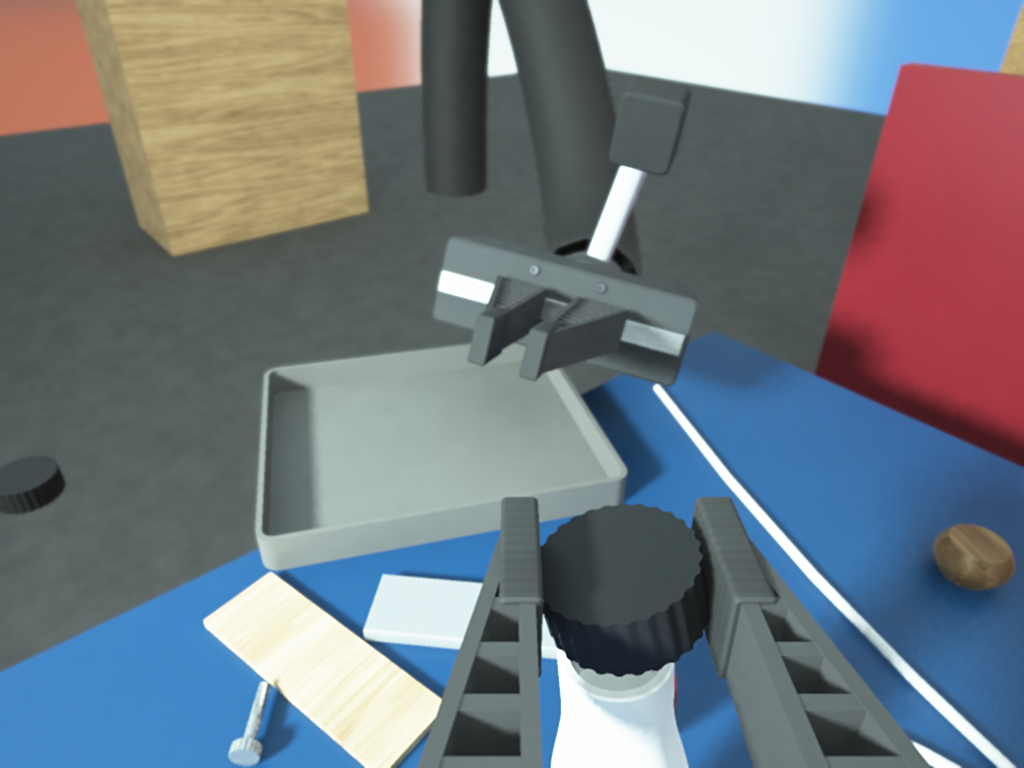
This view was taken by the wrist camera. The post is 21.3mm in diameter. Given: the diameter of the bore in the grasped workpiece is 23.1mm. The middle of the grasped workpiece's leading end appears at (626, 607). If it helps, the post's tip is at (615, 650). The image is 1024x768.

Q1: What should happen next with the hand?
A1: Tilt the grasped workpiece's rear end 9° to the right, pivoting on its leading end. Move the grasped workpiece 2.3 mm to the left. Then push it straight on.
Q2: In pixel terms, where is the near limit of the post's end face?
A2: (616, 698)
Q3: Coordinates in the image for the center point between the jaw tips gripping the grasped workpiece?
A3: (613, 534)
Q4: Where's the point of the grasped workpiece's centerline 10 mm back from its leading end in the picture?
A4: (616, 565)
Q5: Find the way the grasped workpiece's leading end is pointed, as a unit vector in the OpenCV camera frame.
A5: [0.25, 0.86, 0.45]
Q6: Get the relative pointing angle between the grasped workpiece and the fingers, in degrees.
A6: 90
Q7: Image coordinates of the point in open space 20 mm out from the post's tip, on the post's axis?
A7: (612, 568)
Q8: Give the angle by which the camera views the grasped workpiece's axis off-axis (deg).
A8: 44
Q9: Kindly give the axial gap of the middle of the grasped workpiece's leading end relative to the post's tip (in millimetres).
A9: 10.3
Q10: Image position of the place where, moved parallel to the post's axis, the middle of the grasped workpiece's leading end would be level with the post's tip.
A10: (627, 647)
